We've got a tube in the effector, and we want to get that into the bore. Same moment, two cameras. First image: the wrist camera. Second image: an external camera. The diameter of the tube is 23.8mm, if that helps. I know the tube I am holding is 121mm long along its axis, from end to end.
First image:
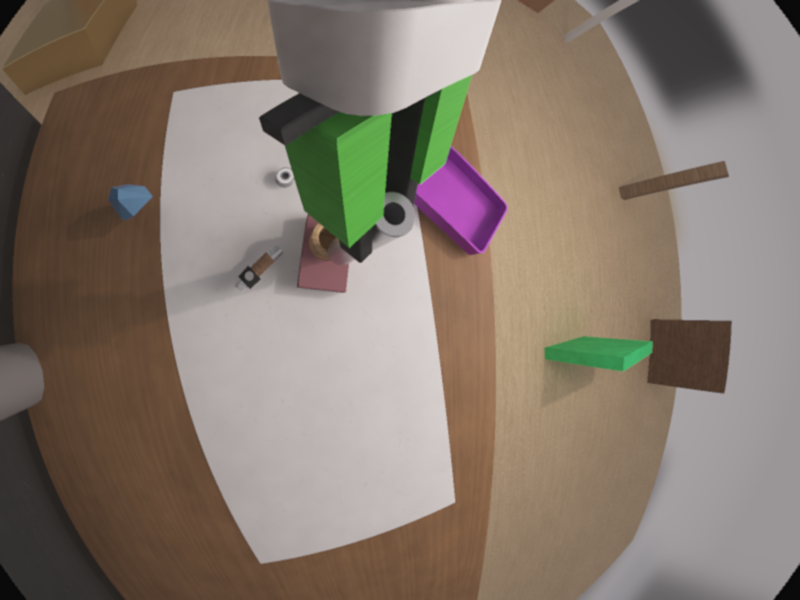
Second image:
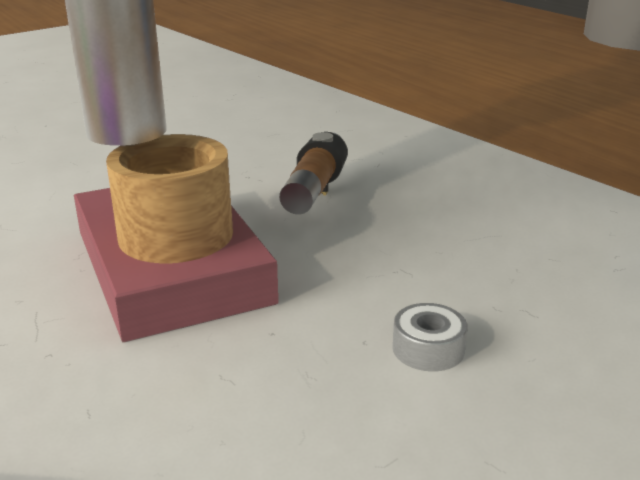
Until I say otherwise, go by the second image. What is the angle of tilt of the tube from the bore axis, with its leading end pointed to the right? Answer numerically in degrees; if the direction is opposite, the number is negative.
0
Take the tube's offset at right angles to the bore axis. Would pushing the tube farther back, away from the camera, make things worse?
Yes
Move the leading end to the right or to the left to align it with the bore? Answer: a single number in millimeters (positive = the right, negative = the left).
11
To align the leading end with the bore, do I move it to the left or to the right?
right
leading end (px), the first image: [341, 251]
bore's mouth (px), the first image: [332, 237]
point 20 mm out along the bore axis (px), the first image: [336, 231]
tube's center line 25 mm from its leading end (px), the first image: [348, 246]
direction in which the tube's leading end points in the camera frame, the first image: [-0.40, 0.00, 0.92]
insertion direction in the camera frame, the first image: [-0.40, 0.01, 0.92]
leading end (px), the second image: [126, 131]
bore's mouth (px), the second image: [167, 155]
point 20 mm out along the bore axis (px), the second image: [160, 89]
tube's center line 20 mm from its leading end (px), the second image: [118, 65]
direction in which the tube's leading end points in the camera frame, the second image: [0.00, 0.88, 0.47]
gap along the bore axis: 4 mm
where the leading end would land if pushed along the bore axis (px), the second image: [128, 145]
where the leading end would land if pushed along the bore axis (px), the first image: [340, 252]
